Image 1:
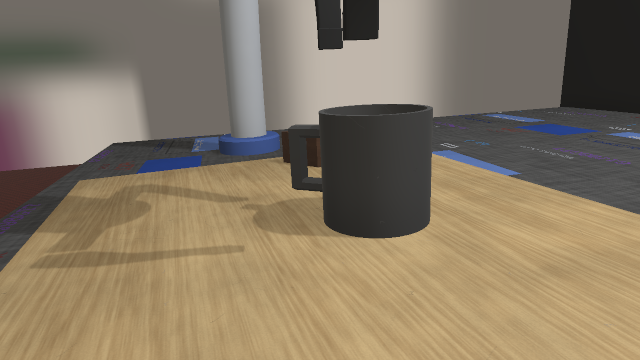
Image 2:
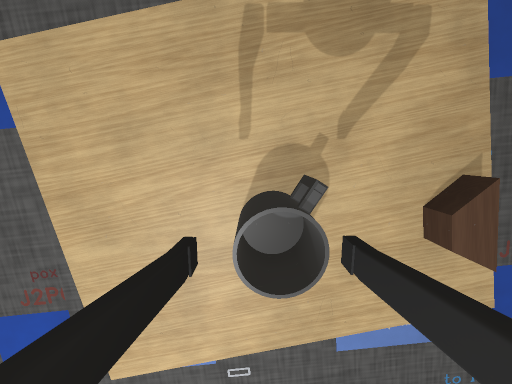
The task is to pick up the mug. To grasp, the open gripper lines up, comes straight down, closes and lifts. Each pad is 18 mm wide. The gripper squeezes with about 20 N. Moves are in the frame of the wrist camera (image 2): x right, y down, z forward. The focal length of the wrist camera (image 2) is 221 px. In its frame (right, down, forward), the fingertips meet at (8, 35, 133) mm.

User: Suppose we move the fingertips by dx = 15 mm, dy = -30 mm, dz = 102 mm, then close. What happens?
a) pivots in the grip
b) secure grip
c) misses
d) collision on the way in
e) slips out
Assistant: b

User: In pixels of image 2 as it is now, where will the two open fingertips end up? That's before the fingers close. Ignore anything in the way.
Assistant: (236, 197) and (318, 196)

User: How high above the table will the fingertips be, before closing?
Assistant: 19 mm

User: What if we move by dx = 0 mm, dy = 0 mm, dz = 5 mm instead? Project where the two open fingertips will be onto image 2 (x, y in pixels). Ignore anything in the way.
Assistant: (199, 248) and (338, 247)

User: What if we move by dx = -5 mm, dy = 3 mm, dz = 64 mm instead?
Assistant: (210, 234) and (307, 233)
